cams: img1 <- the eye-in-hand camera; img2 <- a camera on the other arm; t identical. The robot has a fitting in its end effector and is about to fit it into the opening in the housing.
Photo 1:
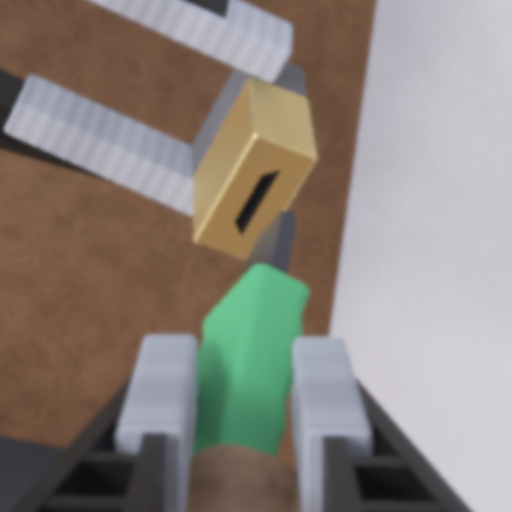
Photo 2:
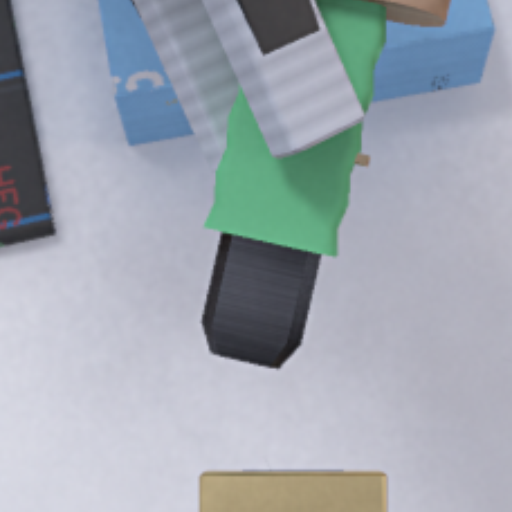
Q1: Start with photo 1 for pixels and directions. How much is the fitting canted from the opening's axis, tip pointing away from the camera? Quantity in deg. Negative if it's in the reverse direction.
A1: -7
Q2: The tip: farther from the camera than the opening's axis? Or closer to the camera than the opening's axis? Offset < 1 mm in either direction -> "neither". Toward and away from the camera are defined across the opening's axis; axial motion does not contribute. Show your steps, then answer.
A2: Photo 1: tip at [272, 225], opening at [254, 201]
Photo 2: tip at [244, 361], opening at [293, 471]
Let g be the gap along the axis, d the offset away from photo 1's camera, and s the offset to the right in photo 1
s ≈ 2.2 mm
In photo 1 it looks 3.4 mm out along the axis: 0.61 g + 0.79 d - 0.01 s = 3.4
In photo 2 it looks 12.5 mm out along the axis: 1.0 g + 0.02 d + 0.03 s = 12.5
Solving: g = 12.5 mm, d = -5.4 mm
Answer: closer
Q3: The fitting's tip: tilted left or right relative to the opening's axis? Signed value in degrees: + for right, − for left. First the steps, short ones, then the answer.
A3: Tip at [272, 225]
30 mm back along its center line: [232, 415]
If it were straight, that would be at [290, 393]
The difference has a component of 59.9 px left
At about 8.76 px/mm, that's 59.9 / 8.76 = 6.8 mm
Its rear end leans asin(6.8 / 30) = 13° that way, so its tip points right
Answer: 13
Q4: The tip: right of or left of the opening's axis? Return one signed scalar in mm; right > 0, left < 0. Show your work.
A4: Tip at [272, 225], opening at [254, 201]
Gap along the axis ≈ 12.5 mm
Pushed straight in, it lands at [267, 169]
Its miss has a component of 15.6 px right
Scale that way ≈ 7.03 px/mm
Offset = 15.6 / 7.03 = 2.2 mm
Answer: 2.2
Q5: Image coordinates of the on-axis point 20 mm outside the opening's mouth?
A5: [262, 295]
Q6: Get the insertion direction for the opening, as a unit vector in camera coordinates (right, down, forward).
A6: [-0.03, -0.47, 0.88]
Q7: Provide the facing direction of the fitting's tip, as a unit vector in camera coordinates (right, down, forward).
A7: [0.19, -0.58, 0.79]
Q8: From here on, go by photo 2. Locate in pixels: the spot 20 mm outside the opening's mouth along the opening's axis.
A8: [293, 297]
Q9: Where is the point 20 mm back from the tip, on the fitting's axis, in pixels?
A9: [282, 192]
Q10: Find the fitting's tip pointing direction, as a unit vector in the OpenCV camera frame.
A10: [-0.22, 0.98, 0.00]
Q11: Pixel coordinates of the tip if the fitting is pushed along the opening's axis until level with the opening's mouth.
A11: [243, 471]
